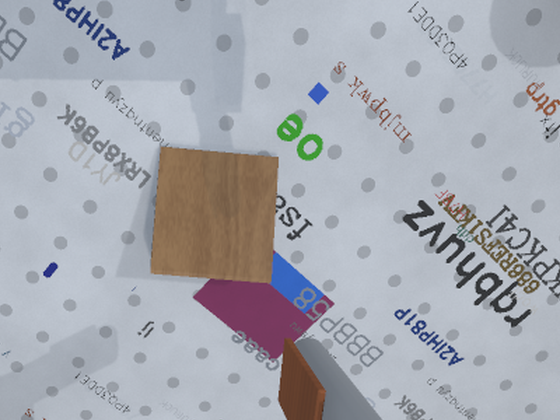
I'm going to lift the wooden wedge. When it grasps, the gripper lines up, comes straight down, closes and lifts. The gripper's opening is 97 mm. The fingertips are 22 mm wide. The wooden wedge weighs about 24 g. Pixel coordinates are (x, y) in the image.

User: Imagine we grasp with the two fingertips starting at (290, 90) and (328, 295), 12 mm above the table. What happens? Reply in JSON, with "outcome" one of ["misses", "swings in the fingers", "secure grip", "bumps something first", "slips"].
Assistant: {"outcome": "misses"}
